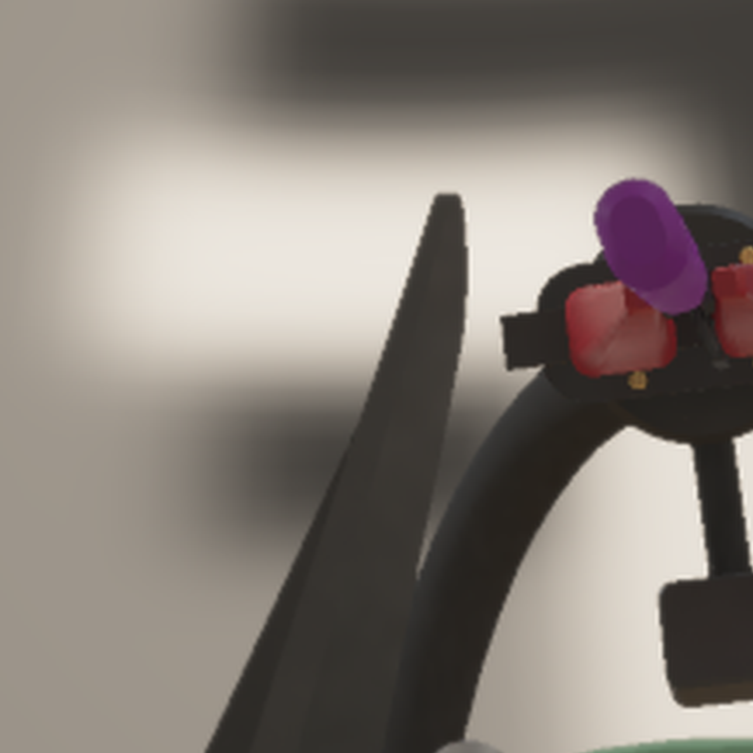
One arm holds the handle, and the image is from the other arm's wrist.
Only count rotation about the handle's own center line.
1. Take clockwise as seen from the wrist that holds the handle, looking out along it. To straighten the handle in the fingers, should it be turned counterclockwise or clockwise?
counterclockwise
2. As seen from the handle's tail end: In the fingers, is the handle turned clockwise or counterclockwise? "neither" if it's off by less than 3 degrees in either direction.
clockwise
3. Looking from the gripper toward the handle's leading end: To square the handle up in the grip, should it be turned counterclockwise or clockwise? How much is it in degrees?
counterclockwise, 15 degrees
